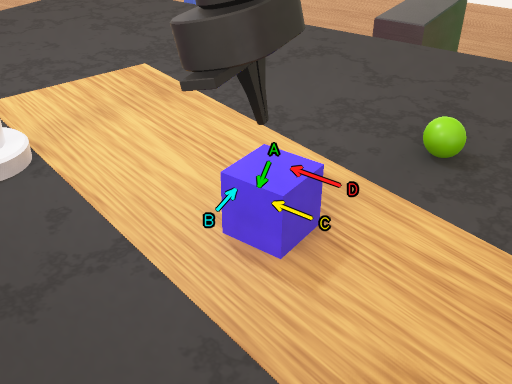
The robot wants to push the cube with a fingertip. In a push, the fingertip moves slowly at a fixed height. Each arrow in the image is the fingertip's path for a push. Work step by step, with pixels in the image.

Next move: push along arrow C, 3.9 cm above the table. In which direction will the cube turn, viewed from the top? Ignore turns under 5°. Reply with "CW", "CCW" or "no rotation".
Center of mass: (272, 199)
Path: (311, 218) to (274, 203)
Looking along the push, its line passes 1.5 cm left of the center of mass.
Pushing on the left turns it clockwise.
Answer: CW
